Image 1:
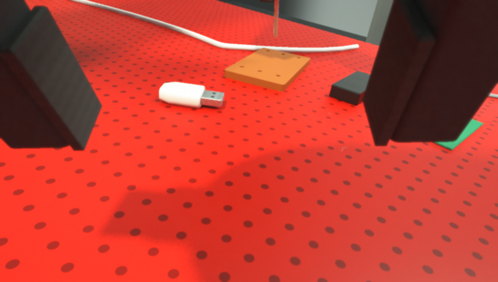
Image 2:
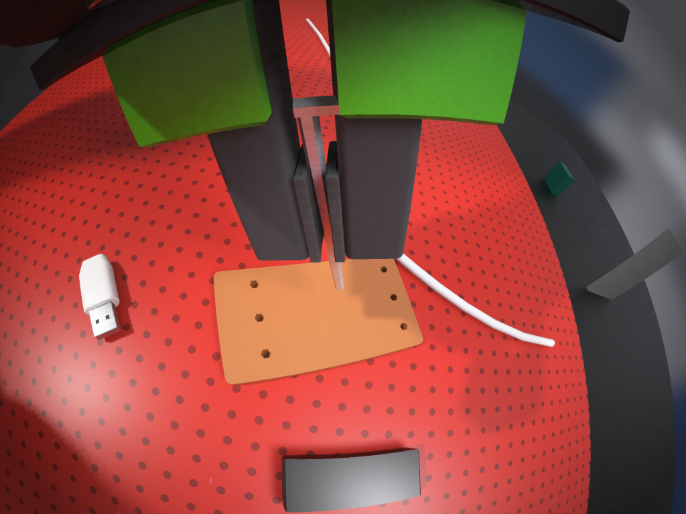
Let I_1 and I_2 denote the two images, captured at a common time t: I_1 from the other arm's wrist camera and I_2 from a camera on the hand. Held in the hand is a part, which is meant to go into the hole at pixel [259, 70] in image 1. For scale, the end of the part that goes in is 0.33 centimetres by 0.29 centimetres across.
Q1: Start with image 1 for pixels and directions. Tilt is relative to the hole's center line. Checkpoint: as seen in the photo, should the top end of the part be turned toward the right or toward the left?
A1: right
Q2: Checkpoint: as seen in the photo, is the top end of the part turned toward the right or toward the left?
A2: left
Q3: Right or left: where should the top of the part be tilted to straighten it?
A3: right
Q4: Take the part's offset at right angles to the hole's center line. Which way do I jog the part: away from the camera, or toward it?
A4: toward
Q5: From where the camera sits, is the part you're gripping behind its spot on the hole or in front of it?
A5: Behind
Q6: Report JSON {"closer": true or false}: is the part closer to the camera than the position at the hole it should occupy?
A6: {"closer": false}
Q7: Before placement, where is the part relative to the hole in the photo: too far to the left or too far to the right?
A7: It's too far to the right.
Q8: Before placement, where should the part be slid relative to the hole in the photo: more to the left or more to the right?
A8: It should be slid more to the left.
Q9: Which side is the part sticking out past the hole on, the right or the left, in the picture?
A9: right
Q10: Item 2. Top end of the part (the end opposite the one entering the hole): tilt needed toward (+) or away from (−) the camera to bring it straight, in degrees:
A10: -19°
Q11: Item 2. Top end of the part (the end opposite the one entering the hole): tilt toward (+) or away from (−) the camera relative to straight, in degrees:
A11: 19°
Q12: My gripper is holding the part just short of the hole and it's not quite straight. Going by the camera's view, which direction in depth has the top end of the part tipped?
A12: Toward the camera
